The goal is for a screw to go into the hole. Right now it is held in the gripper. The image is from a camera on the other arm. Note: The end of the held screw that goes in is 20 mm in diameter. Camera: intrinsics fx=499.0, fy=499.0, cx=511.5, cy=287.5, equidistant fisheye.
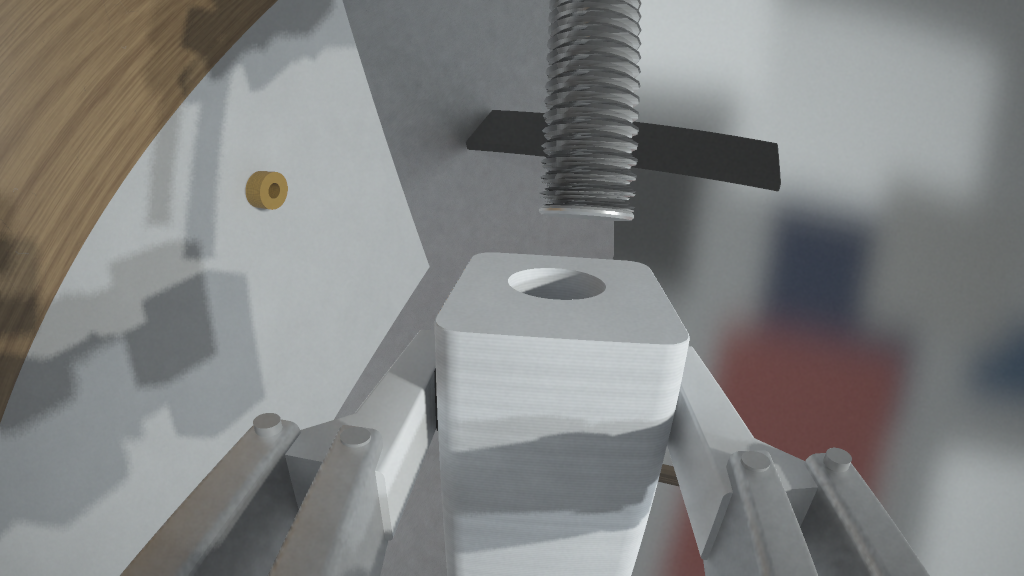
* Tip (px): x=586, y=217
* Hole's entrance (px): x=557, y=282
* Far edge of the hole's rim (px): x=559, y=268
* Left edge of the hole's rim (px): x=508, y=278
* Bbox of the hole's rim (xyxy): [507, 268, 605, 299]
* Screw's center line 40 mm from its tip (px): x=594, y=31
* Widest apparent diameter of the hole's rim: 98 px
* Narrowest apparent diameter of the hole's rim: 31 px
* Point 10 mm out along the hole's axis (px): x=560, y=236
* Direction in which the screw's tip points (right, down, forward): [-0.06, 0.99, 0.11]
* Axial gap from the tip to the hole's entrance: 14.6 mm
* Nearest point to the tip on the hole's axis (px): x=561, y=214
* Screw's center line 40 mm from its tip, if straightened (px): x=596, y=18
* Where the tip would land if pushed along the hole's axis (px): x=580, y=286

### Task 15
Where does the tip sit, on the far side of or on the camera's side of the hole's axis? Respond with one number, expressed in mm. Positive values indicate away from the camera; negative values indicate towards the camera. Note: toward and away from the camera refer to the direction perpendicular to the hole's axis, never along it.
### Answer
-1.2

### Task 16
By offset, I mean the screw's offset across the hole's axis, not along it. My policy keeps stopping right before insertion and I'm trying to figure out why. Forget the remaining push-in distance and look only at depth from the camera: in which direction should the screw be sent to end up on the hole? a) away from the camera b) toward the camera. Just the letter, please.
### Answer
a

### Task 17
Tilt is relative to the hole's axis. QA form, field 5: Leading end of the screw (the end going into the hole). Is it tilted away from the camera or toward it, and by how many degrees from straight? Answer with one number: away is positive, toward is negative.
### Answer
-13°

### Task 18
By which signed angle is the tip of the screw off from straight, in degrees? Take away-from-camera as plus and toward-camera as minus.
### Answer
-13°
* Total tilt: 13 degrees
